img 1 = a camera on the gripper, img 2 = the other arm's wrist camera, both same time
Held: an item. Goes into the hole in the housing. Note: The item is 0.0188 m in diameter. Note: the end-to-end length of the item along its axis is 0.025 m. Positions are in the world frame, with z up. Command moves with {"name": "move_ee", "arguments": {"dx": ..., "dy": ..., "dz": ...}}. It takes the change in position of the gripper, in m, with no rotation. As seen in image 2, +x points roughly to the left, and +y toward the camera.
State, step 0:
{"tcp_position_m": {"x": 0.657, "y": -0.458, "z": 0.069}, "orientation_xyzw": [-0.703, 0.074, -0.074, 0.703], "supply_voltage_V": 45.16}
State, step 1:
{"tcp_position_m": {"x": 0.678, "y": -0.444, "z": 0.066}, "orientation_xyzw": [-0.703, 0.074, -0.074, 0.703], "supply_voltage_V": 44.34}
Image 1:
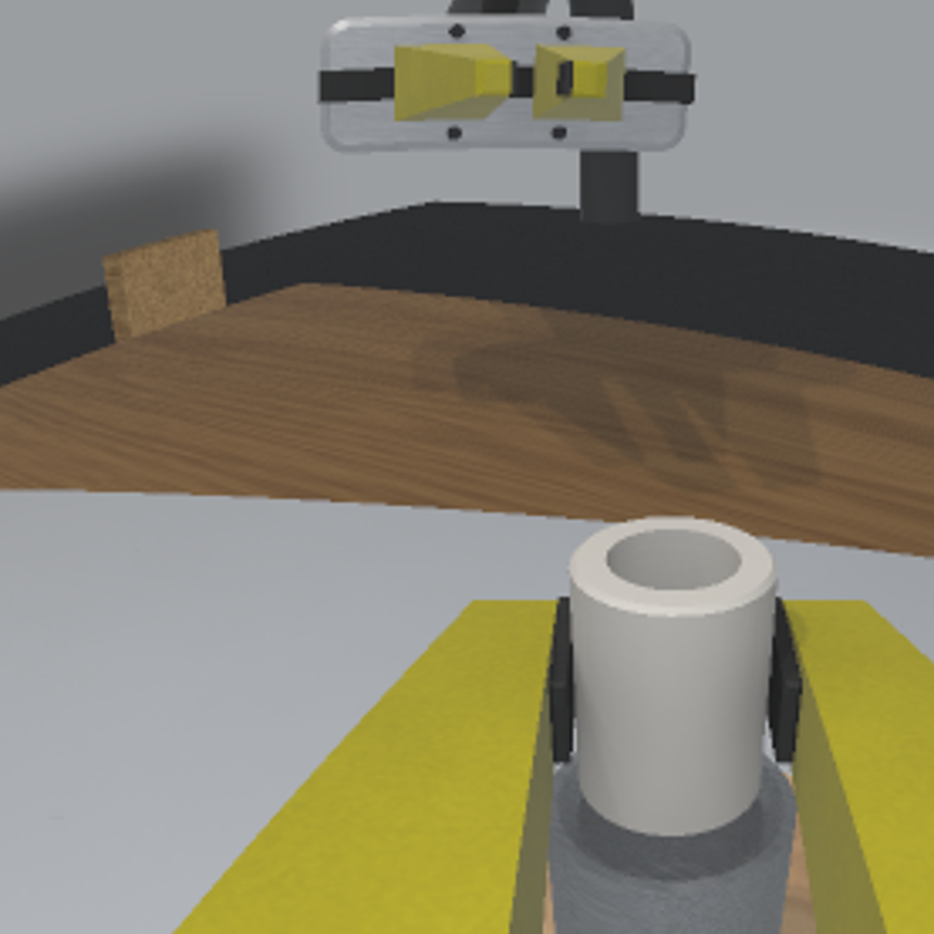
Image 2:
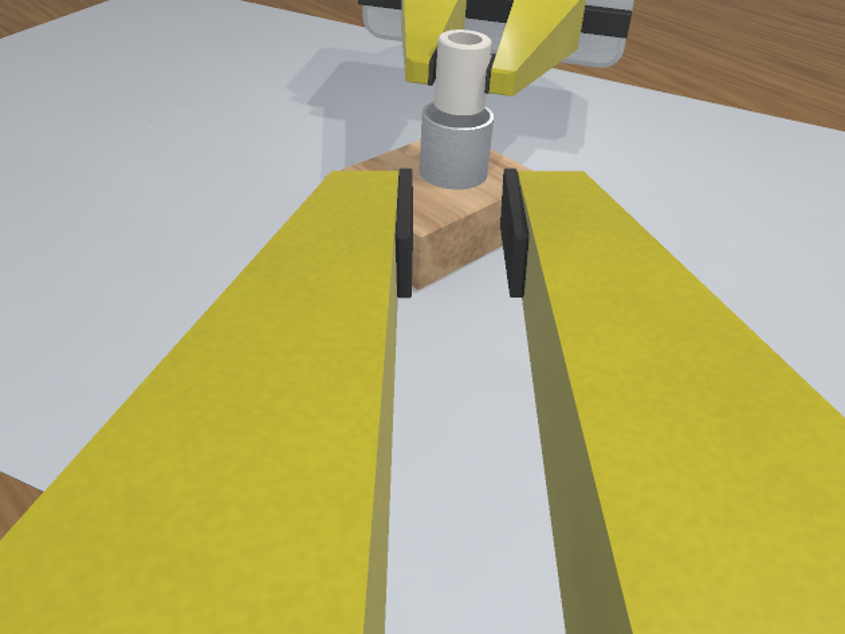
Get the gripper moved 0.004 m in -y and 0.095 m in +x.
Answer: {"name": "move_ee", "arguments": {"dx": 0.095, "dy": -0.004, "dz": 0.000}}
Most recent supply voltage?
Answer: 44.34 V
